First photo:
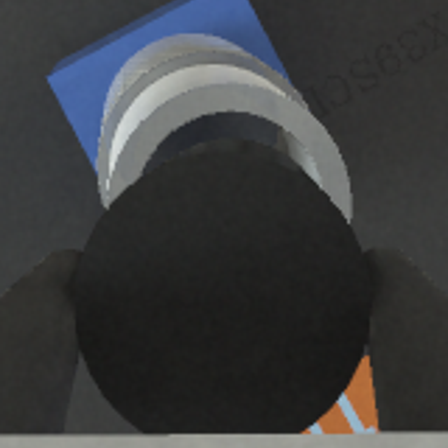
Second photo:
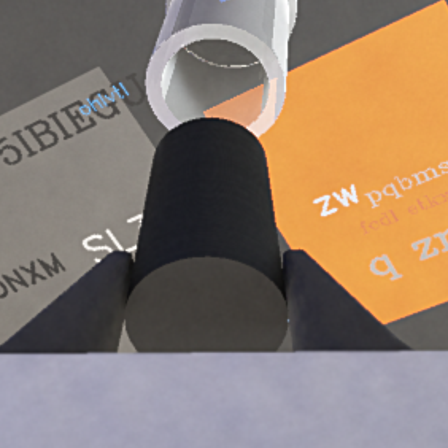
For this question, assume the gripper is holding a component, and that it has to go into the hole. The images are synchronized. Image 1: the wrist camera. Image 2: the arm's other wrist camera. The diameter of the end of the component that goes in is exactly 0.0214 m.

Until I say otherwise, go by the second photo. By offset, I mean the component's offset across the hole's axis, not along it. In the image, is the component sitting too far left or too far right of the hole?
Right
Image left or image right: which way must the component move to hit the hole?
Image left
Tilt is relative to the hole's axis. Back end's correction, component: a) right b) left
b
